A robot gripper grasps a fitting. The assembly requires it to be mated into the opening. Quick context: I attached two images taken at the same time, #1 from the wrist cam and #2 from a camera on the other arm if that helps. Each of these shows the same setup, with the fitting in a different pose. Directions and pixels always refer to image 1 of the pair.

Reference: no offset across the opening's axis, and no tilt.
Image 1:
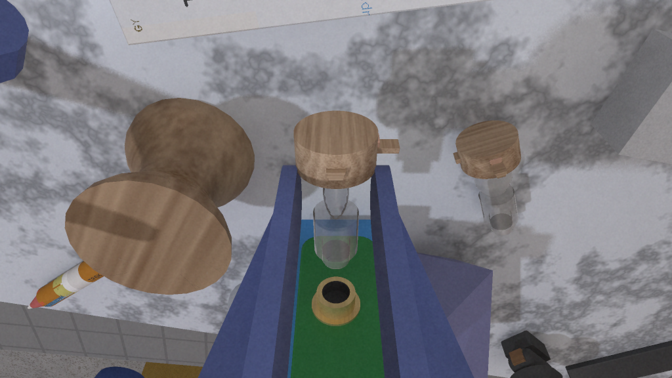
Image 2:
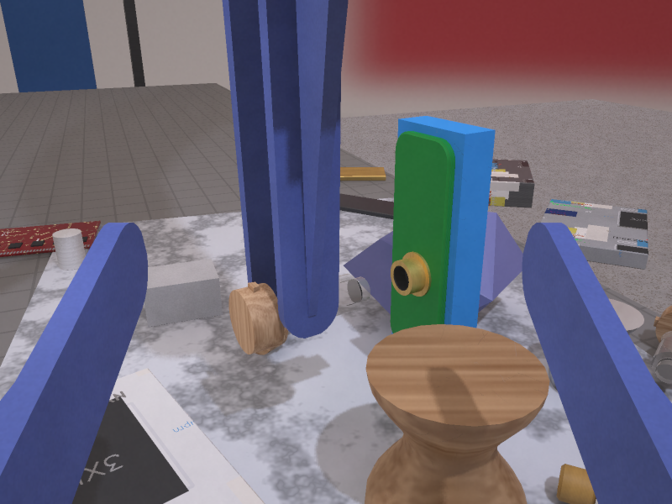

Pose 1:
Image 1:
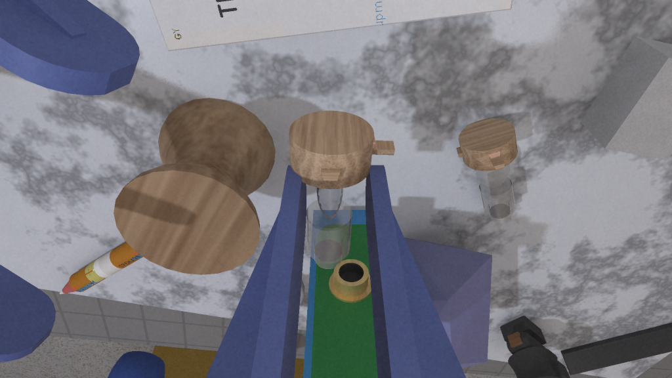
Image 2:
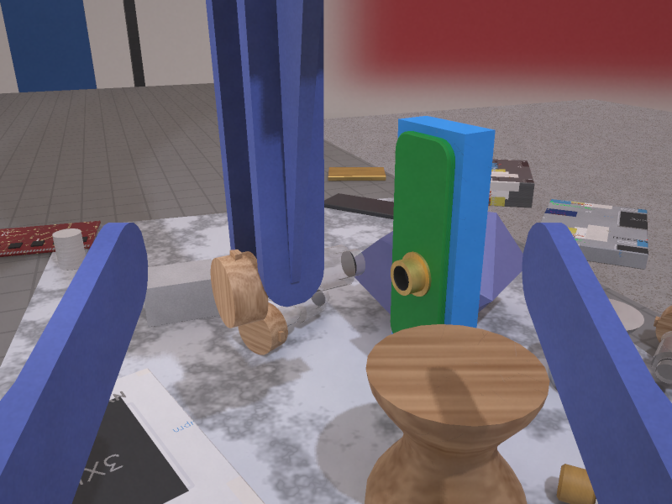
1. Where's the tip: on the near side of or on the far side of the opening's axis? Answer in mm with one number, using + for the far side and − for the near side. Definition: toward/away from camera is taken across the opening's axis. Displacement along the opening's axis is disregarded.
-16
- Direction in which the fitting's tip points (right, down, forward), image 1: [-0.03, 0.78, 0.62]
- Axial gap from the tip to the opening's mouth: 25 mm
